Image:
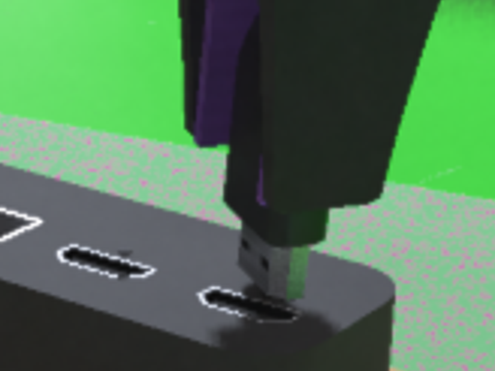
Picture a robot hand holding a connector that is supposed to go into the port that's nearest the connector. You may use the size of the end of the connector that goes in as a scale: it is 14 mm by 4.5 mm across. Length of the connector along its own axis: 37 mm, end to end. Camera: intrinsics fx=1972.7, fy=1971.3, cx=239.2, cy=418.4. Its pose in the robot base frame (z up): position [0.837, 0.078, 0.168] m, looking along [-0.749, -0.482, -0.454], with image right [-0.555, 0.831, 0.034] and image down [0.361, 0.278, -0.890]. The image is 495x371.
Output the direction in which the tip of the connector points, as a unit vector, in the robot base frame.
[0.00, -0.08, -1.00]

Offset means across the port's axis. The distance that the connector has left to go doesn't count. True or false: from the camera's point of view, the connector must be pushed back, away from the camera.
False

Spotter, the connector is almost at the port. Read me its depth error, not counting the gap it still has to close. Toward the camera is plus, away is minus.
-5 mm

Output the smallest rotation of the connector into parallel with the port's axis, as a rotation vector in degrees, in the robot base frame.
[5, 0, 0]

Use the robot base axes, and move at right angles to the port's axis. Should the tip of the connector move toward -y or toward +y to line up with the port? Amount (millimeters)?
0 mm

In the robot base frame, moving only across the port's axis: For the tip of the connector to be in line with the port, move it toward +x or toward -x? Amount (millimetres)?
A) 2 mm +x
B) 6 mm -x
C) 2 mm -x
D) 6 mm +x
D

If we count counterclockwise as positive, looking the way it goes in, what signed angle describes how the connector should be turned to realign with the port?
30°

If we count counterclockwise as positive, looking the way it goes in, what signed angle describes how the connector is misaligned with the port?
-30°

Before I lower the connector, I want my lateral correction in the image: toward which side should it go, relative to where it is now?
The left.

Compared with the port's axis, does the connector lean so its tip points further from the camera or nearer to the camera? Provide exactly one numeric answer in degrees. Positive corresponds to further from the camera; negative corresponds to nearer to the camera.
2

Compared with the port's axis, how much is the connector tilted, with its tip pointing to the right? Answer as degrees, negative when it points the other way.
-4

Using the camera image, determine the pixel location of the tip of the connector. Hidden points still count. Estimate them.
[266, 279]

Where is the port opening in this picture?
[246, 306]

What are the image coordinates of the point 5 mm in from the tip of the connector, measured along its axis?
[270, 247]

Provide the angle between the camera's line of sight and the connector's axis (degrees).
65

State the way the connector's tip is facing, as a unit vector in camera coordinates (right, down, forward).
[-0.10, 0.86, 0.49]

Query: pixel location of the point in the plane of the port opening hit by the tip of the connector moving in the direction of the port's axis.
[265, 293]
